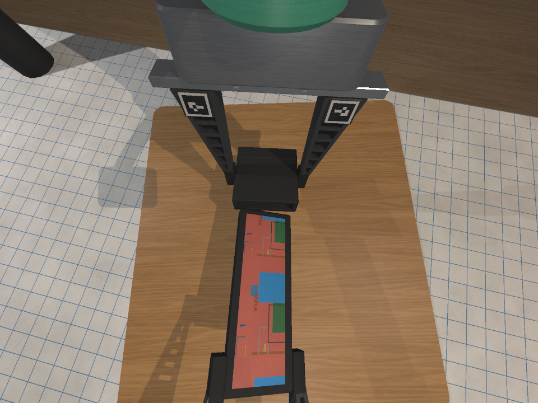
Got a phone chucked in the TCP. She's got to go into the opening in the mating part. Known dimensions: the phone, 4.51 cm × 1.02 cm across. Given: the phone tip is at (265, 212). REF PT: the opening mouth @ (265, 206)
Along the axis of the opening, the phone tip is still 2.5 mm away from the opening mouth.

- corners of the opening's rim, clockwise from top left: (237, 202), (293, 204), (291, 210), (238, 208)
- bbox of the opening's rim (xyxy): [237, 202, 293, 210]
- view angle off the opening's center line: 66°
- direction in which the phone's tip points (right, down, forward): [0.03, -0.90, 0.43]
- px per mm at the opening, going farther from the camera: 0.5
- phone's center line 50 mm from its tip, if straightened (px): (262, 271)
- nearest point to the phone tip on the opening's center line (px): (265, 208)
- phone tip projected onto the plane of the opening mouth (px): (265, 210)

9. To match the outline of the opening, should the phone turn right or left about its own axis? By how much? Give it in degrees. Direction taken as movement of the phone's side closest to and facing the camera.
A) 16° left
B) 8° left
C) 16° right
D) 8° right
A

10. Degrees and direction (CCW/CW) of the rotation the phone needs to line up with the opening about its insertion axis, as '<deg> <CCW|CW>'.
16 CCW

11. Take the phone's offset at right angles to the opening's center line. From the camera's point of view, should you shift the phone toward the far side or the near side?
The near side

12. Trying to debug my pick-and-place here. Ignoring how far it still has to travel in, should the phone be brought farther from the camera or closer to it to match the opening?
Closer

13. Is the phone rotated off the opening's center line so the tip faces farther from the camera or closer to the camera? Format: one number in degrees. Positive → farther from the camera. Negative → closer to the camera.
-1
